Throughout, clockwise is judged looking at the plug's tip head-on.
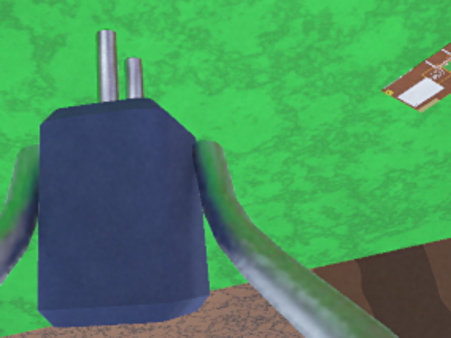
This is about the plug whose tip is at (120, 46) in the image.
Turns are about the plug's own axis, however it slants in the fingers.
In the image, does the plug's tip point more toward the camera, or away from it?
away
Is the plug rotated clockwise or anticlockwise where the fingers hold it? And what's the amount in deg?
18 degrees clockwise
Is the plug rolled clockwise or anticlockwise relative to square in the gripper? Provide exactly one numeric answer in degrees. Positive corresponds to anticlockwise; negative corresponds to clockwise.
-18
